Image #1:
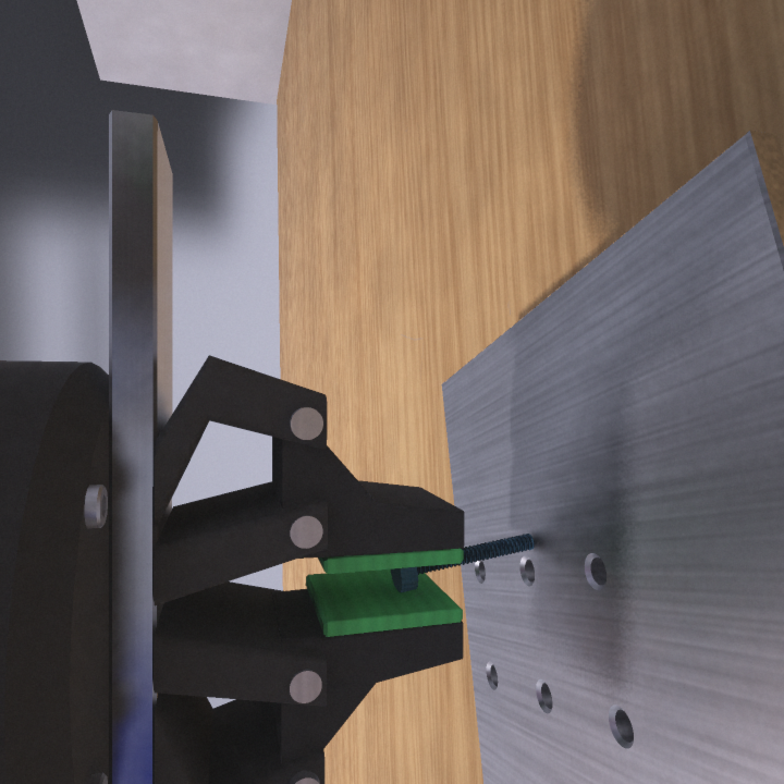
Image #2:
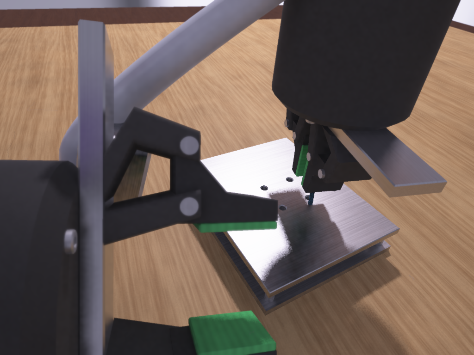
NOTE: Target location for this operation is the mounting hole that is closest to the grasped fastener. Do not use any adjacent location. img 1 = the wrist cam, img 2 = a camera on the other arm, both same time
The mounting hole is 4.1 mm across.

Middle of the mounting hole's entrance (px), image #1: (527, 571)
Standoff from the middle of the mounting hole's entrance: 0.3 mm
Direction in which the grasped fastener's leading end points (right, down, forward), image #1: [0.95, -0.12, 0.28]
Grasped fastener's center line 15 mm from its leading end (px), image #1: (454, 558)
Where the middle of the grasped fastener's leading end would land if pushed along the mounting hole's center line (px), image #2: (310, 204)
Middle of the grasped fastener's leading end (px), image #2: (310, 203)

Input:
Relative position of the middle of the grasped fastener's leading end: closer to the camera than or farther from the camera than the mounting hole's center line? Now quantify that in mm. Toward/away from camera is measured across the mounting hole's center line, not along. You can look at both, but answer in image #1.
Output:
3.4 mm closer

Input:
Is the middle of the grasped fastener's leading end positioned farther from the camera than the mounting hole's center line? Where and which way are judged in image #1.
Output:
No
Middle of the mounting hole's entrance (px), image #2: (309, 197)
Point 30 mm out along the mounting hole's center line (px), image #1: (368, 586)
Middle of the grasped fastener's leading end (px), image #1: (530, 541)
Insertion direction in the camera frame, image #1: [0.96, 0.00, 0.29]
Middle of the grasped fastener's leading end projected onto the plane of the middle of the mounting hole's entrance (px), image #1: (532, 541)

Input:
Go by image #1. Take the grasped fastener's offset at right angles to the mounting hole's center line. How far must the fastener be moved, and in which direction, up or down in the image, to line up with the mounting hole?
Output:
5.1 mm down

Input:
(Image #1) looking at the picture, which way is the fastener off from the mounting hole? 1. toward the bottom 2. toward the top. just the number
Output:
2
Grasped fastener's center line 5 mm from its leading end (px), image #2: (311, 197)
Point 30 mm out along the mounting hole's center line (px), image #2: (318, 159)

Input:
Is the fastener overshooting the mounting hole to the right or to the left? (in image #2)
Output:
right

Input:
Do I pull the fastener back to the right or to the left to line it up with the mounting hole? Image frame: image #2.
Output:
left
